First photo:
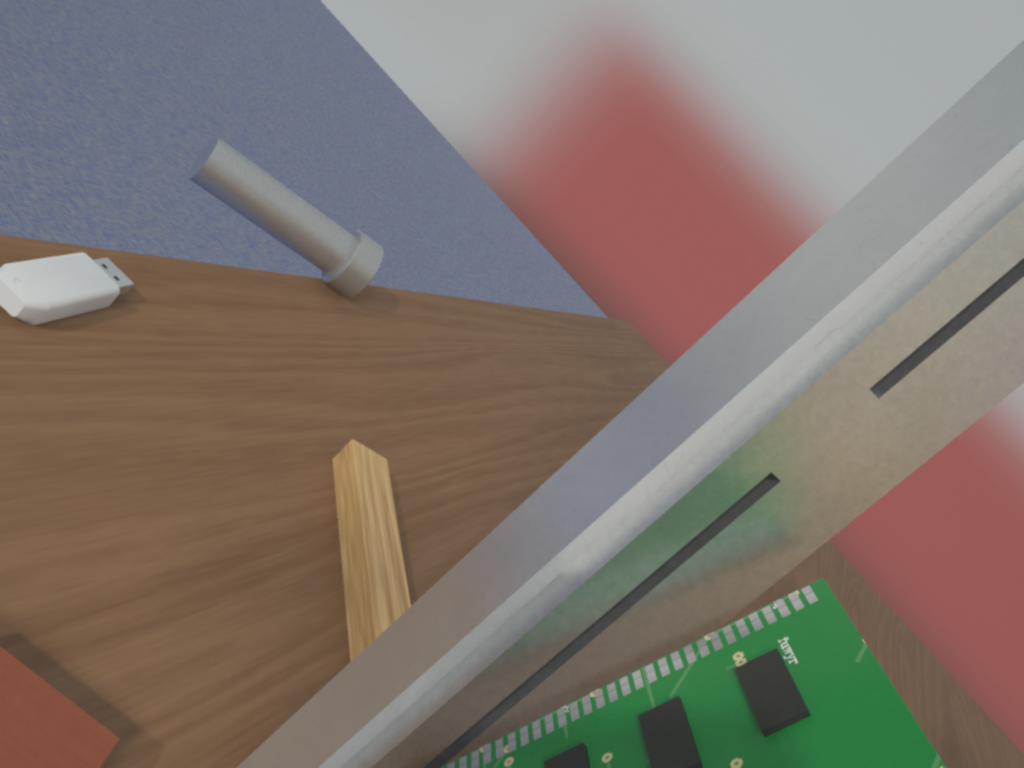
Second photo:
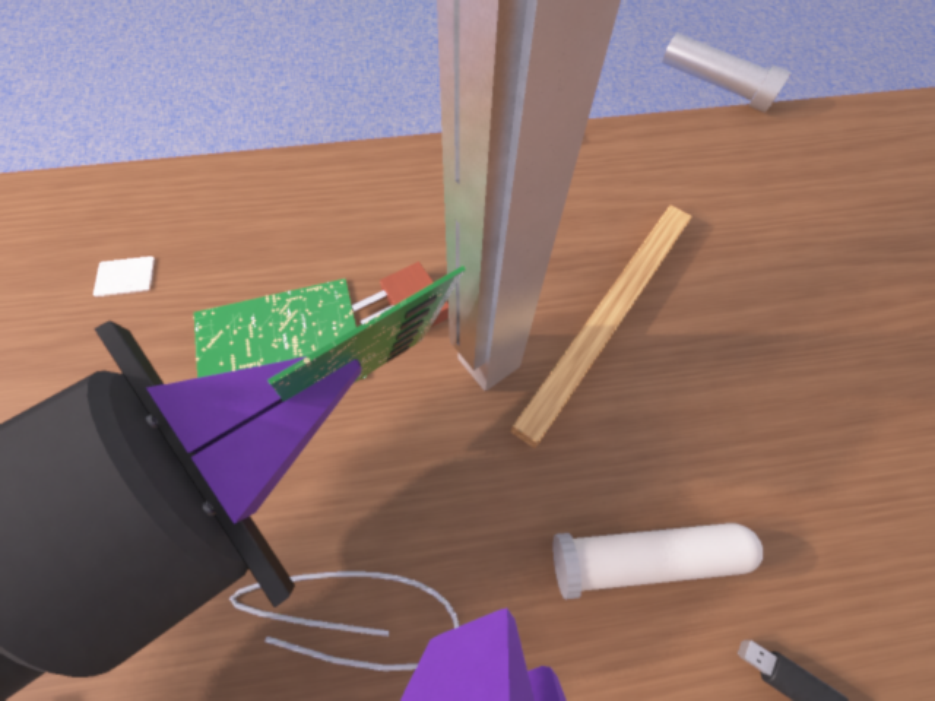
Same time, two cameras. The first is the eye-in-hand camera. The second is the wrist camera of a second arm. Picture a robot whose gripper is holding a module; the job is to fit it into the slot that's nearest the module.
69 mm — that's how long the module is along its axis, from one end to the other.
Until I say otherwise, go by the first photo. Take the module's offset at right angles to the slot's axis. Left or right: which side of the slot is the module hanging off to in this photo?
left
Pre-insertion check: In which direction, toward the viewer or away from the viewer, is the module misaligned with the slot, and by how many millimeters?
Away from the viewer, 2 mm
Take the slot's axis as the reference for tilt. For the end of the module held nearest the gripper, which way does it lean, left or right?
right
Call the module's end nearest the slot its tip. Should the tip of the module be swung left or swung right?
It should be swung right.
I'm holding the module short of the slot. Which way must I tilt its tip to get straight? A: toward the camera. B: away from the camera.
A
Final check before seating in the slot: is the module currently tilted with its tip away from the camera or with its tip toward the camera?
It is tilted with its tip 2.0° away from the camera.
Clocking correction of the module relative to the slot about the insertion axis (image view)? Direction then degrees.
CCW 17.0 deg
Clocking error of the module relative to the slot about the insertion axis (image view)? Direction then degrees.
CW 17.0 deg
